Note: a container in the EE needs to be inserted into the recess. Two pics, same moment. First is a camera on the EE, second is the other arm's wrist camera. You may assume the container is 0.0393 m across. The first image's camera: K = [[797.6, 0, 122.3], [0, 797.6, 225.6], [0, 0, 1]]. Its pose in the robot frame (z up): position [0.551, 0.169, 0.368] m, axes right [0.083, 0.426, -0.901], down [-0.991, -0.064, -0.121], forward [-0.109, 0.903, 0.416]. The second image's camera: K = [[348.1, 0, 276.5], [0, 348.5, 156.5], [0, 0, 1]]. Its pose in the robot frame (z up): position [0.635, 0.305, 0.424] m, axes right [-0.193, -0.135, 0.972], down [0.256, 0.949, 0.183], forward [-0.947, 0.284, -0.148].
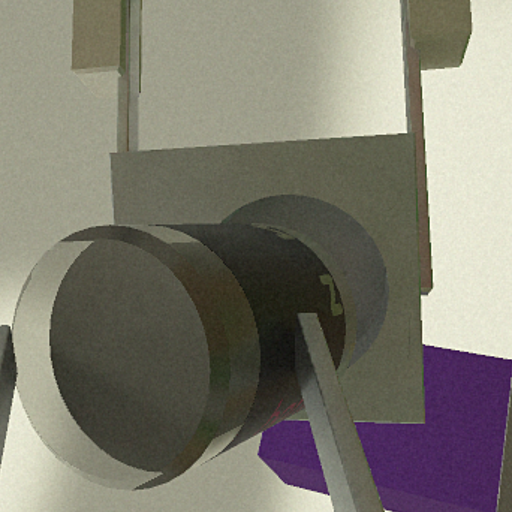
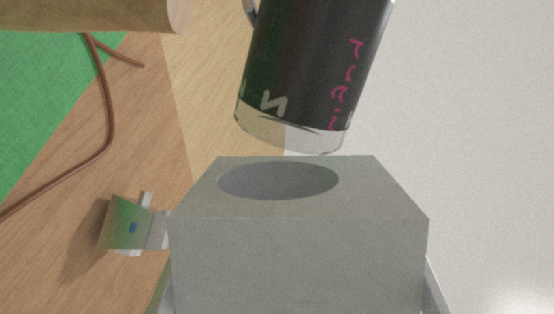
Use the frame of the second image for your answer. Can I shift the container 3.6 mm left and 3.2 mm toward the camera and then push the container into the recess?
No. Swing the container's rear end 17.0° left and 5.8° away from the camera, pivoting on its leading end. Then make that move, and guide it straight in.
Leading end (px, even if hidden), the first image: (266, 317)
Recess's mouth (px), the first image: (288, 290)
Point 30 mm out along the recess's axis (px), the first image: (276, 315)
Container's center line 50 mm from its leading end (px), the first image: (139, 349)
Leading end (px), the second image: (286, 133)
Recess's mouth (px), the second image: (277, 177)
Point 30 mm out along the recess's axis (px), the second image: (275, 91)
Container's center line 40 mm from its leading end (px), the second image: (322, 15)
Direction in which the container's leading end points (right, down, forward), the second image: [-0.27, 0.90, 0.34]
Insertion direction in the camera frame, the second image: [0.02, 0.97, 0.26]
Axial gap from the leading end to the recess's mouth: 15.0 mm
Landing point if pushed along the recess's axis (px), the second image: (287, 174)
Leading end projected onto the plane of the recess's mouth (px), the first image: (273, 304)
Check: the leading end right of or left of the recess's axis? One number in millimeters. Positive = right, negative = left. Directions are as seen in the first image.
-3.2
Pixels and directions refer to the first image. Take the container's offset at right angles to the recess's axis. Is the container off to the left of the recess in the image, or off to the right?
It's off to the left.
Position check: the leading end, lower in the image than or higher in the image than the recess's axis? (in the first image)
Lower
